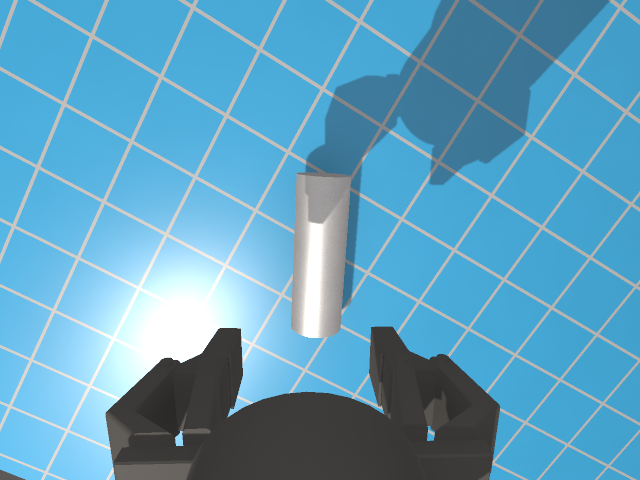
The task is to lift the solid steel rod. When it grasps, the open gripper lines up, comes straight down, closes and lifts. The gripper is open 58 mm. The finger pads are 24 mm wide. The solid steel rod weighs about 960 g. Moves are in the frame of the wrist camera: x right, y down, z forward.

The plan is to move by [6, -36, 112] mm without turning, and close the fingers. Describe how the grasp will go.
It's held firmly, and lifts cleanly.

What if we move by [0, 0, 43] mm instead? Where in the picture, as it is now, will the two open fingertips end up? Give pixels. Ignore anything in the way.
[257, 329] and [359, 328]

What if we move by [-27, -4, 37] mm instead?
[207, 324] and [312, 323]
